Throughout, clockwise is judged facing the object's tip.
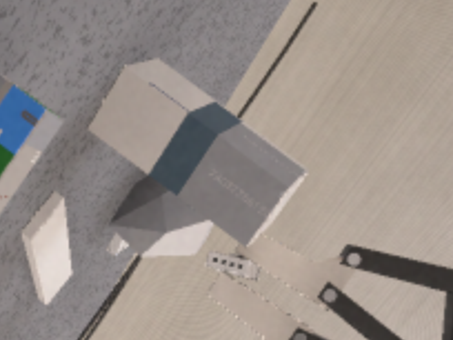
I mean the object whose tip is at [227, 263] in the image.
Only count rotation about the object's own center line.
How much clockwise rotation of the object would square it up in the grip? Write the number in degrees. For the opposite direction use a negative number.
18
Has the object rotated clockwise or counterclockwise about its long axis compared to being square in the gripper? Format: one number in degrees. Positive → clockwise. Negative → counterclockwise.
-18
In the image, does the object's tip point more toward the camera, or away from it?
toward
